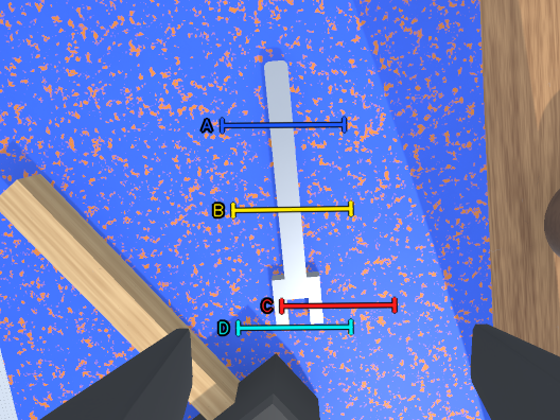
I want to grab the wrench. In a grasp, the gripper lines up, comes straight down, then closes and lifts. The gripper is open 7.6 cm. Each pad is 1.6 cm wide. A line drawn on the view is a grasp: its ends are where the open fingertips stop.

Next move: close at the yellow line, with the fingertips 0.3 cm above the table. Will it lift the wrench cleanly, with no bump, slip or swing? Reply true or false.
true
